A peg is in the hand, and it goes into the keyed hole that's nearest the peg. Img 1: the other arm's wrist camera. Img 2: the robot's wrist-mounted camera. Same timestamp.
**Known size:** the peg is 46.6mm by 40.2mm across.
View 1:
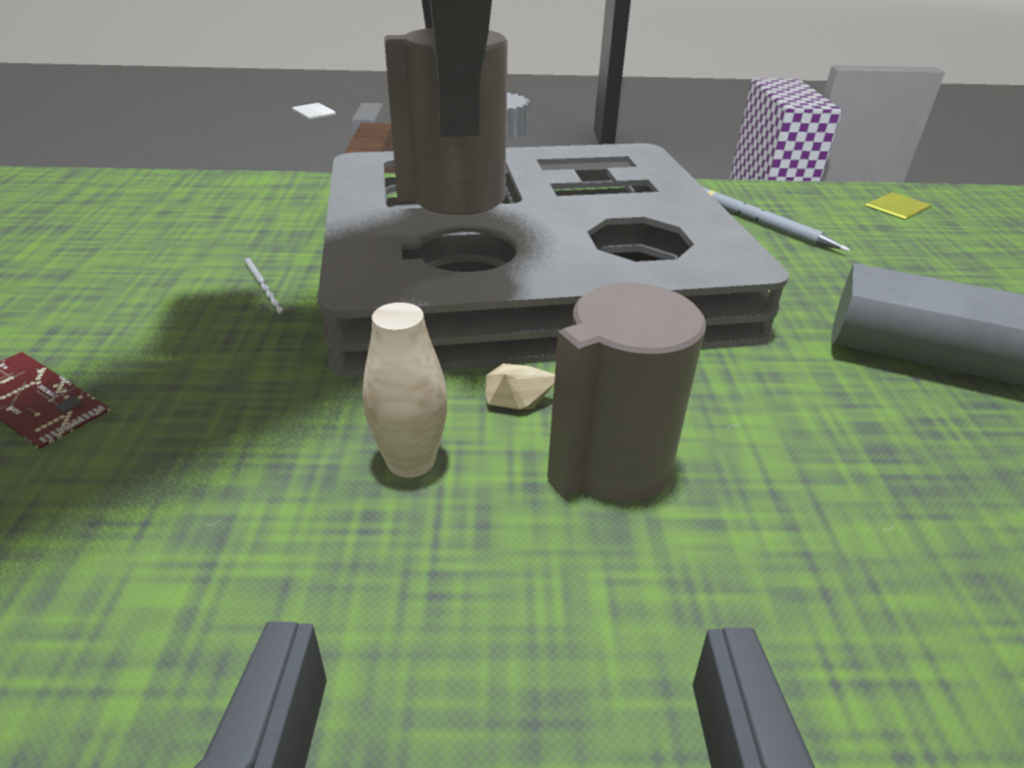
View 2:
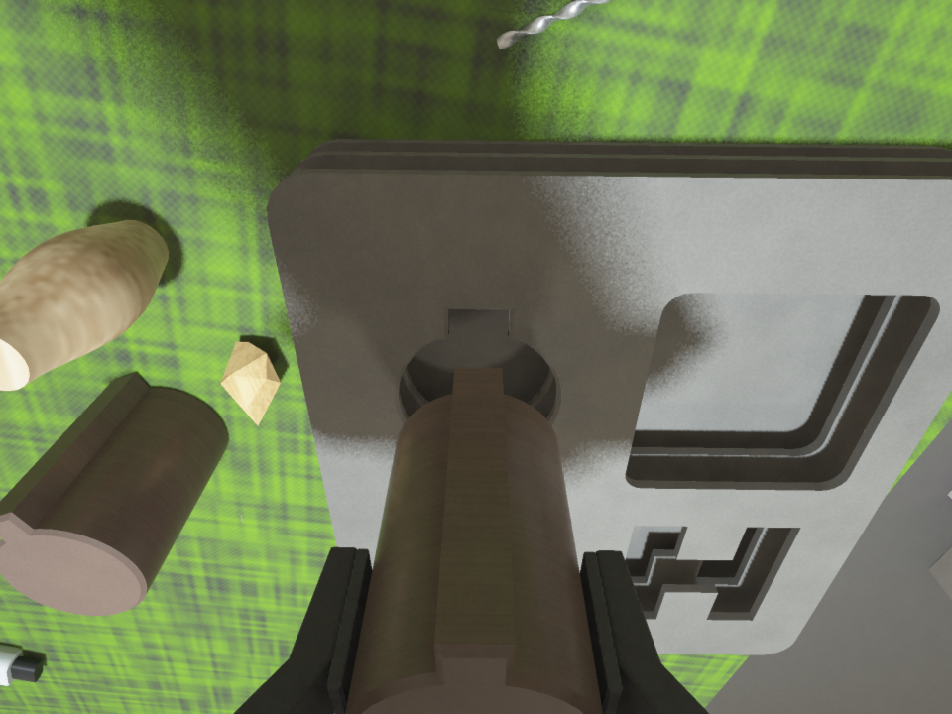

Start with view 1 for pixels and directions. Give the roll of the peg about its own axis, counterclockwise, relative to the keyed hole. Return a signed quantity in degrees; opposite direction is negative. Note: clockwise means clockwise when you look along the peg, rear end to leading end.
0
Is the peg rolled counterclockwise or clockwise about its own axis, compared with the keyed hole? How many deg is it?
0 degrees
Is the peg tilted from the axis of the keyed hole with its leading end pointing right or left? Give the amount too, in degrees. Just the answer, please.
0 degrees
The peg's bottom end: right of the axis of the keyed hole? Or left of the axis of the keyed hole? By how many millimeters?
Left, 2.9 mm
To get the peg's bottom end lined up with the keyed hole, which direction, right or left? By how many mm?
Right, 2.9 mm
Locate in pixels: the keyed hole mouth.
[466, 247]
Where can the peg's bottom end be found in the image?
[458, 197]
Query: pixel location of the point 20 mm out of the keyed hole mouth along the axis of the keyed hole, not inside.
[465, 205]
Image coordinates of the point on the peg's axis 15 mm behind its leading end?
[458, 162]
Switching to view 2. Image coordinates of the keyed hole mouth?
[477, 400]
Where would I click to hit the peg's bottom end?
[477, 451]
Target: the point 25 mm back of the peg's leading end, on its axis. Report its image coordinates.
[476, 535]
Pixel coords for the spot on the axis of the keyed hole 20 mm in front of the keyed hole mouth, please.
[477, 449]
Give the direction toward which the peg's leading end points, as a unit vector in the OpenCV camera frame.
[0.01, -0.56, 0.83]
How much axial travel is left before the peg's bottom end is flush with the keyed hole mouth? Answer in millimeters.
23.8 mm
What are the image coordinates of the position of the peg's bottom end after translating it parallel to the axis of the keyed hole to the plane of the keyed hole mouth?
[478, 392]
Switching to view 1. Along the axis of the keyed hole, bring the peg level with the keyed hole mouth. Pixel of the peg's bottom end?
[460, 247]
